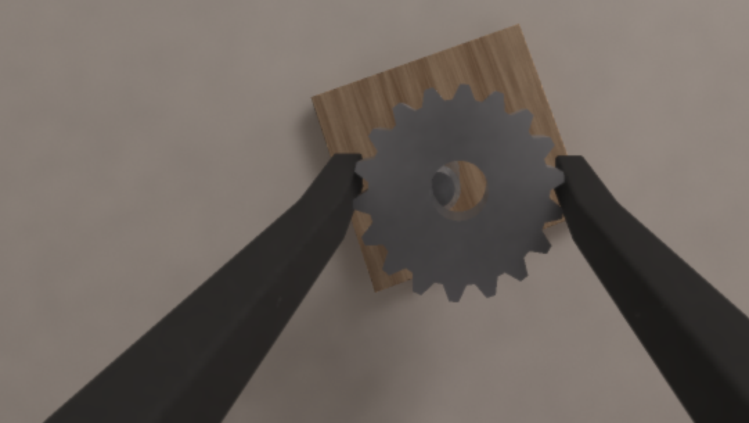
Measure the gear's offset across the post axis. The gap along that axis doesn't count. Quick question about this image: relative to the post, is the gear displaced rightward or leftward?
It's displaced rightward.
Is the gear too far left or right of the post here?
right
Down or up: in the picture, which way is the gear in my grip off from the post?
up
